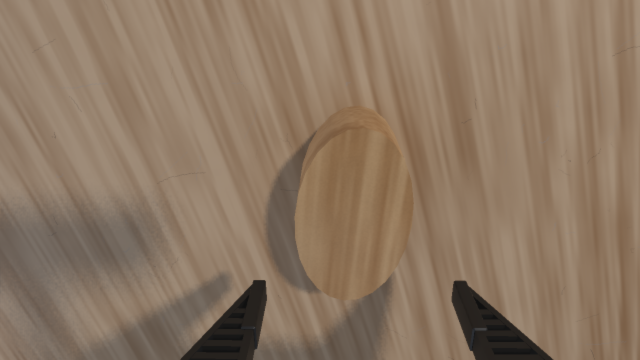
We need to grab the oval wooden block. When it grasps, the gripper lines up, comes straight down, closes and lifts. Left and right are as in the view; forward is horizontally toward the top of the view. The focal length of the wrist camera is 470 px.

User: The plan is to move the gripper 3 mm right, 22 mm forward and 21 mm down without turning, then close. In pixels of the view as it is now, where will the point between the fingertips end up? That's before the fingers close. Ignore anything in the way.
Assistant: (364, 211)

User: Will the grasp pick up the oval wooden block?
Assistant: Yes
